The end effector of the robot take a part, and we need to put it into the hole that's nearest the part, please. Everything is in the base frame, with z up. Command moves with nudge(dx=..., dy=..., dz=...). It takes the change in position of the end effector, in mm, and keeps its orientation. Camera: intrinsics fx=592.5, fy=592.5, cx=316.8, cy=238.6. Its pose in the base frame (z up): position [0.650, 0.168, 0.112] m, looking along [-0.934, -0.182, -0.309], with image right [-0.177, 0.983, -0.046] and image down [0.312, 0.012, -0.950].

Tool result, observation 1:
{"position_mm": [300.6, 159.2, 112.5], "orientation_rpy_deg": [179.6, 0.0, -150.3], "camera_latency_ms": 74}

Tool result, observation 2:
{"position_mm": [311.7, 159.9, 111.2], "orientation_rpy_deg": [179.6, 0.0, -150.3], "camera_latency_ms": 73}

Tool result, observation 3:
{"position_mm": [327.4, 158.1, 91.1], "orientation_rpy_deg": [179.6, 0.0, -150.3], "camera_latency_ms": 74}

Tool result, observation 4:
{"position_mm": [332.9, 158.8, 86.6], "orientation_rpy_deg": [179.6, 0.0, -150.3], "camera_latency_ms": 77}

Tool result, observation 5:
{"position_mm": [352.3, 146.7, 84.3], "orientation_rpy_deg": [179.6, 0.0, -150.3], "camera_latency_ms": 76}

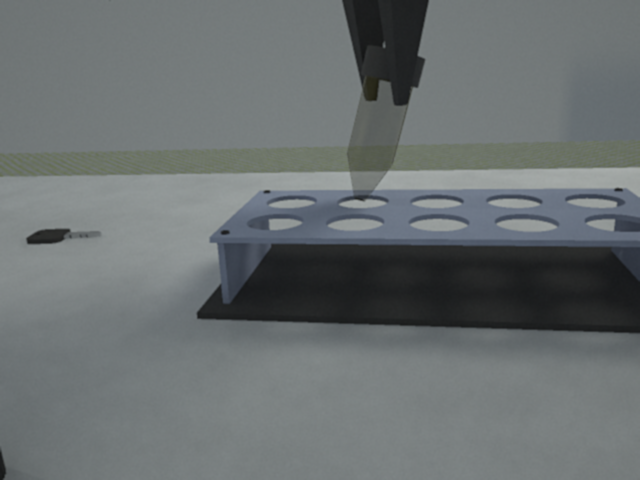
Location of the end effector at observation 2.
[311.7, 159.9, 111.2]

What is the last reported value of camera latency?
76 ms

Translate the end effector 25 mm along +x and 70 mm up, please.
nudge(dx=25.0, dy=0.0, dz=70.0)
